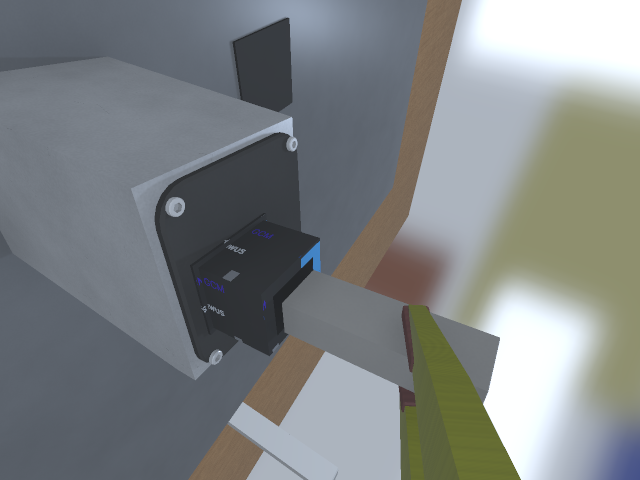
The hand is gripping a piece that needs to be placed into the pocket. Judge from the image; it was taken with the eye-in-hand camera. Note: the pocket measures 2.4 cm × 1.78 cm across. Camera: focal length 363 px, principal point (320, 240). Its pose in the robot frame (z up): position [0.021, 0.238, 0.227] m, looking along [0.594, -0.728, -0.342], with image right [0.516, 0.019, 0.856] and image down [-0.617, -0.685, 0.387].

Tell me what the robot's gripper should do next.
It's lined up and straight, so guide it straight in.
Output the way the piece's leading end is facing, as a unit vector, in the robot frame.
[-0.02, -0.14, -0.99]
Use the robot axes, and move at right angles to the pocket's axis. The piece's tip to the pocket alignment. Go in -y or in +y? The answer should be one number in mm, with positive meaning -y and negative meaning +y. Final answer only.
-2
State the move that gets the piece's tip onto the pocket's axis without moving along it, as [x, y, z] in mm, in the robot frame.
[0.3, 1.7, -0.2]
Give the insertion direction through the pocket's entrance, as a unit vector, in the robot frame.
[-0.02, -0.14, -0.99]
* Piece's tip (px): (298, 300)
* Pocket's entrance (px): (295, 295)
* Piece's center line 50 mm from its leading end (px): (442, 359)
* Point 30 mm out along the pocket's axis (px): (375, 327)
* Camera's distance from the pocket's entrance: 12.8 cm
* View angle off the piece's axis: 65°
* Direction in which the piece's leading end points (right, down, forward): [-0.86, -0.28, 0.42]
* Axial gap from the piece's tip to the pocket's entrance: 1 mm
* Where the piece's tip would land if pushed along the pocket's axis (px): (295, 298)
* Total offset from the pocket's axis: 2 mm
